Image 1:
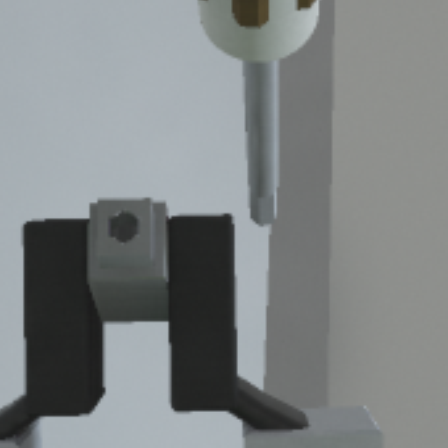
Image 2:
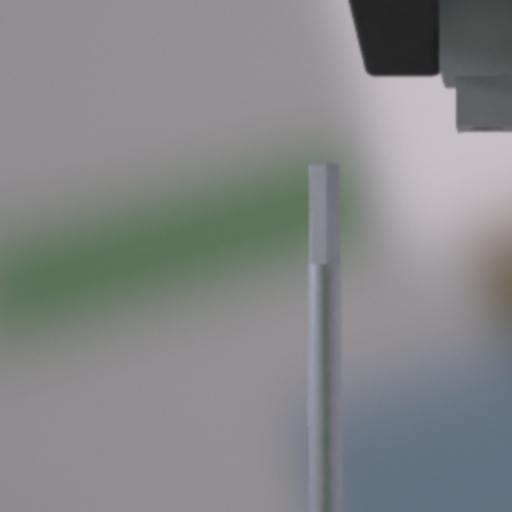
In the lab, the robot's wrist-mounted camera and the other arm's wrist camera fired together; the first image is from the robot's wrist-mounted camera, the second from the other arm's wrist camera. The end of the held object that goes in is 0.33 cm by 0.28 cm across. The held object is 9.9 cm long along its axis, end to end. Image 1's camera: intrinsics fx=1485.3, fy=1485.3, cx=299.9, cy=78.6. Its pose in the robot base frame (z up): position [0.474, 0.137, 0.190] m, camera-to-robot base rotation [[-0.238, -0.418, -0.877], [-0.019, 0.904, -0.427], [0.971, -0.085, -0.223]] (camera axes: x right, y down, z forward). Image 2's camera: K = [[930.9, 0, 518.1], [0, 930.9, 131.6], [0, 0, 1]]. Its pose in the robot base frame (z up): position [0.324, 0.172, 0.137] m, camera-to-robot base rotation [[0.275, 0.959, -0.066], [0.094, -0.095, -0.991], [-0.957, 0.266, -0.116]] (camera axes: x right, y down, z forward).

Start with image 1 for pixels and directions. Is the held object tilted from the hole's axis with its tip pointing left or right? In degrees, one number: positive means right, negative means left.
1.0

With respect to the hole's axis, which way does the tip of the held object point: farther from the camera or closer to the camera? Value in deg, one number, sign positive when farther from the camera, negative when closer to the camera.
-0.2

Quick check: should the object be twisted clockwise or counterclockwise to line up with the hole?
counterclockwise

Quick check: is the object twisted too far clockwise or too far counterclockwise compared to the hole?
clockwise
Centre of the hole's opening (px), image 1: (124, 226)
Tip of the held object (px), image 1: (263, 214)
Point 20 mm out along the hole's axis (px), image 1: (109, 164)
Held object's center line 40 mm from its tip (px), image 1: (260, 68)
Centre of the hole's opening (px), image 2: (488, 129)
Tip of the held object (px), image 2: (324, 163)
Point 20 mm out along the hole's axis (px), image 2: (489, 327)
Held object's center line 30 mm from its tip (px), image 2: (325, 469)
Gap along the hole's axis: 3.5 mm
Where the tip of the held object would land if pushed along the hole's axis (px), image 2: (324, 129)
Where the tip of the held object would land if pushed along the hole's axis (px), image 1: (263, 224)
